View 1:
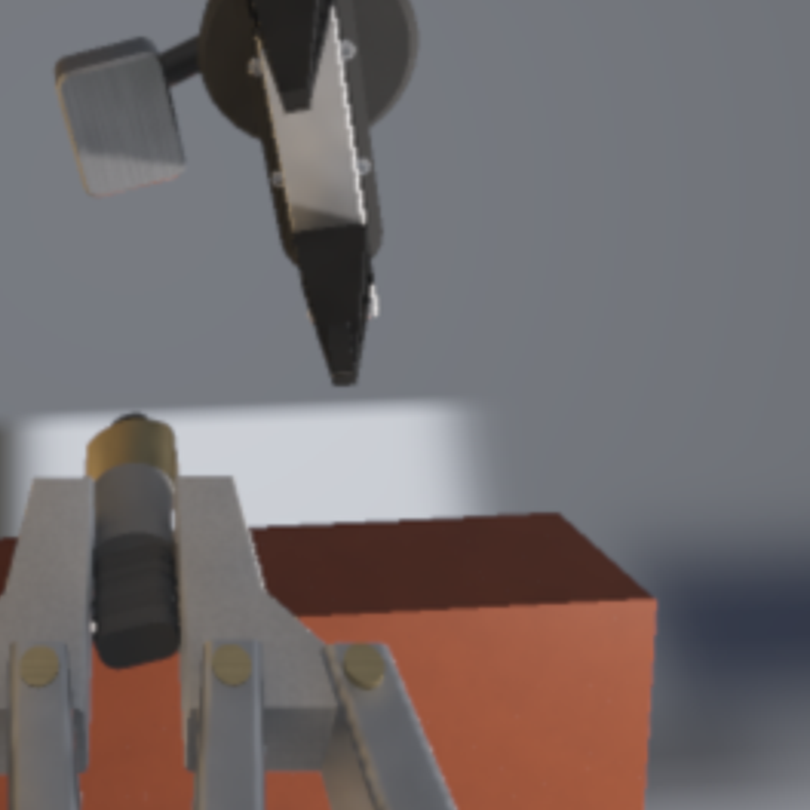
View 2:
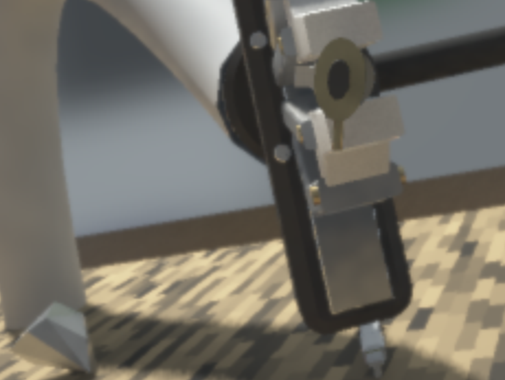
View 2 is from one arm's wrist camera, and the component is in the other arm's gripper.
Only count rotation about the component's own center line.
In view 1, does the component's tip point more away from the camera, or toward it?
Away

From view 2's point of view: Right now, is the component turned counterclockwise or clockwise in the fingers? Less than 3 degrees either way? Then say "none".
Clockwise
